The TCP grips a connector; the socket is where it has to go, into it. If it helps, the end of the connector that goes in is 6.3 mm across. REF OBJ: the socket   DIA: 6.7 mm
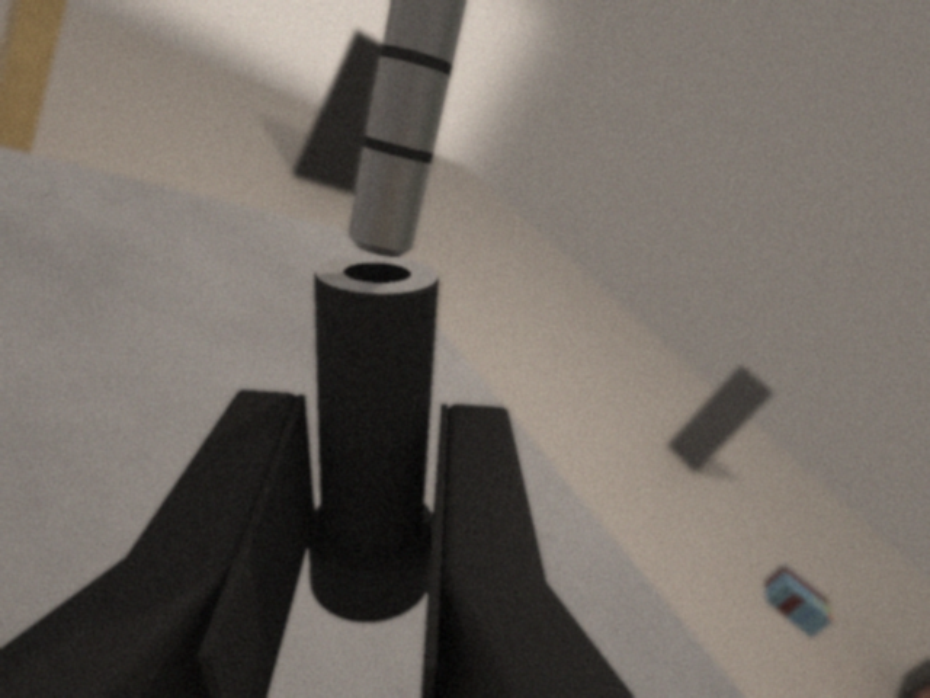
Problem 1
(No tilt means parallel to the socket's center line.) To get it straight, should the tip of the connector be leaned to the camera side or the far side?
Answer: Lean it 4° to the far side.
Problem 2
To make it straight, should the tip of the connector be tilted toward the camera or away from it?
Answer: The tip should be tilted 4° away from the camera.
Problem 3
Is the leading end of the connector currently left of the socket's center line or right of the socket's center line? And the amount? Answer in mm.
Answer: 0.1 mm right
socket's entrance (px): [377, 272]
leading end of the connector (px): [378, 250]
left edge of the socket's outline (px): [343, 271]
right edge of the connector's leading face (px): [401, 255]
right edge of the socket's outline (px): [411, 274]
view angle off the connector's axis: 79°
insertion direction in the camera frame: [-0.08, 0.90, 0.42]
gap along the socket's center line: 2.3 mm
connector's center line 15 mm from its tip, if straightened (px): [382, 80]
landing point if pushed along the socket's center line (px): [378, 272]
